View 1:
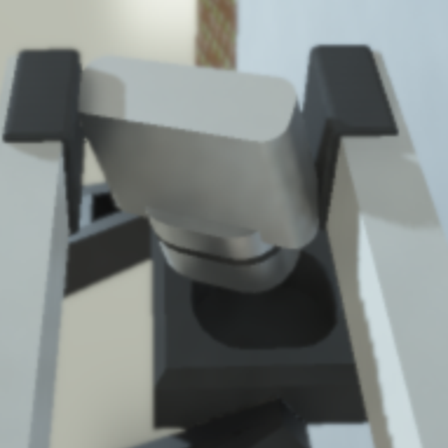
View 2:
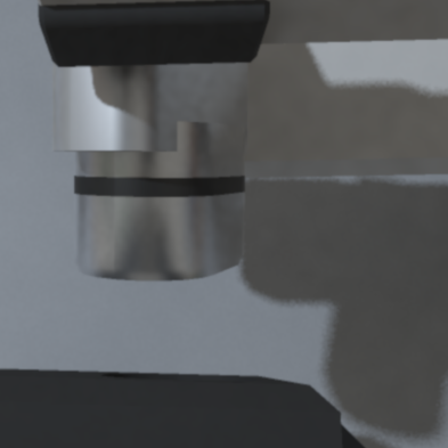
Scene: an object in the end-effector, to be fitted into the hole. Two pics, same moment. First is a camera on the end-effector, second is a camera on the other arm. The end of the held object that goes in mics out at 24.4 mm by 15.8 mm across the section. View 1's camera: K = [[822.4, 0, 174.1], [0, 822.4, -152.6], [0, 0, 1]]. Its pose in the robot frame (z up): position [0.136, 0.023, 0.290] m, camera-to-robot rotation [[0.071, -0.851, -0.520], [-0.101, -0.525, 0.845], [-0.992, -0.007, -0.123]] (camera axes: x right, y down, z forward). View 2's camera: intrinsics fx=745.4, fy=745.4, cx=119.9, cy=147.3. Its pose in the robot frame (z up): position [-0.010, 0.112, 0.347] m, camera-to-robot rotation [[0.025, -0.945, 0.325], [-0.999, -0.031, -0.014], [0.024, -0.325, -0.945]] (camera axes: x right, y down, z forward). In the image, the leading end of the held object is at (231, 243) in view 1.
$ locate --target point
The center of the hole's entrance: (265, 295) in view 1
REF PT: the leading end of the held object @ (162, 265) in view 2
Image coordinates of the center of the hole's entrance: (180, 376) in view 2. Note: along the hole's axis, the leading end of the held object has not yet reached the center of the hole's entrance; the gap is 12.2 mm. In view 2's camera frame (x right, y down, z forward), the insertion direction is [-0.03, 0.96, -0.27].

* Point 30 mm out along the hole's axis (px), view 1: (278, 188)
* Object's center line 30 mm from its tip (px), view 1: (190, 129)
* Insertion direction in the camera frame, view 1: [-0.01, 0.85, 0.53]
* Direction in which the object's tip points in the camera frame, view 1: [0.24, 0.82, 0.51]
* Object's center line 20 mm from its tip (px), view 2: (163, 89)
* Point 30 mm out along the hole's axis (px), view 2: (181, 132)
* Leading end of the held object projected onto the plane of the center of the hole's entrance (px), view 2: (161, 377)
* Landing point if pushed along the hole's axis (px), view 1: (227, 284)

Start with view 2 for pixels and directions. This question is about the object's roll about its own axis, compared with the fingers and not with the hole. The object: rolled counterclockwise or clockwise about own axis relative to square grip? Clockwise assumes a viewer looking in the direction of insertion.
Clockwise

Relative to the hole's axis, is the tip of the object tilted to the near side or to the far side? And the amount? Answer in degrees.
Far side, 15°

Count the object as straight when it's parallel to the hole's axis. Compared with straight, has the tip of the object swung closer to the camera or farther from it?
farther

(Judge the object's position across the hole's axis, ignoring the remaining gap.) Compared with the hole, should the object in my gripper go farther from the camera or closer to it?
It should go farther from the camera.

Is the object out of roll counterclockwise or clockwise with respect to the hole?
Clockwise

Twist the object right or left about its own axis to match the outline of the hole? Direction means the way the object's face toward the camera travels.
Right

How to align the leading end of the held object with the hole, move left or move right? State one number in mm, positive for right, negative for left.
2.1
